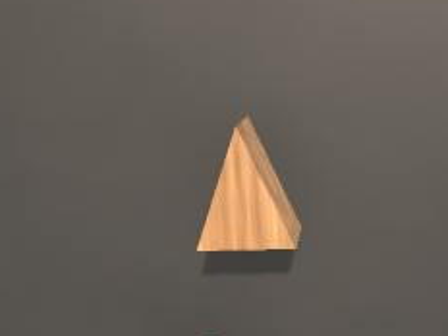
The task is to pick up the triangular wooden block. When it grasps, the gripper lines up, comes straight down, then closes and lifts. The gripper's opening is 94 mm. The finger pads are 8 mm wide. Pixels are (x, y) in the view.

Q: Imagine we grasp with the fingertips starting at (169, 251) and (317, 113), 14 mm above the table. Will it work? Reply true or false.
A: true
